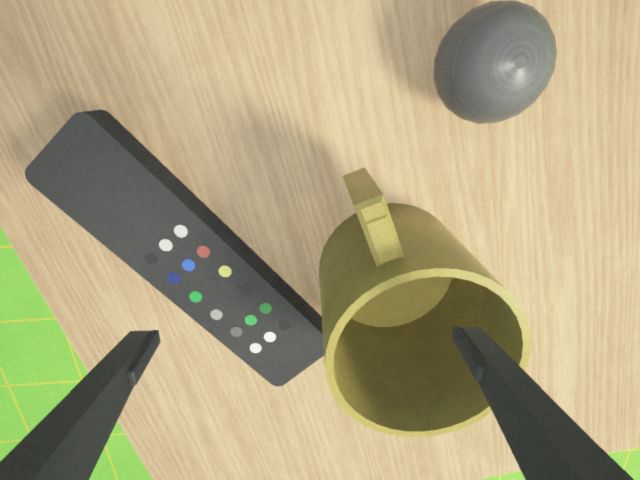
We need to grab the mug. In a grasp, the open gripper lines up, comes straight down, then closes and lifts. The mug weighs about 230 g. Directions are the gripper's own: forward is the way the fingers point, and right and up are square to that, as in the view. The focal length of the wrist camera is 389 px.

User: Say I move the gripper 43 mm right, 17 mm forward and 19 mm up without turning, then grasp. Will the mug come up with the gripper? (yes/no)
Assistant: no

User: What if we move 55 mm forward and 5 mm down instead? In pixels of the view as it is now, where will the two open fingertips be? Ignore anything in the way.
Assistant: (201, 276) and (412, 274)

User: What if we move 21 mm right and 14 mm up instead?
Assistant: (216, 298) and (517, 296)

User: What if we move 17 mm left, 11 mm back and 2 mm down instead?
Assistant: (93, 361) and (411, 357)

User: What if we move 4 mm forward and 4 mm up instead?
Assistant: (162, 319) and (449, 316)
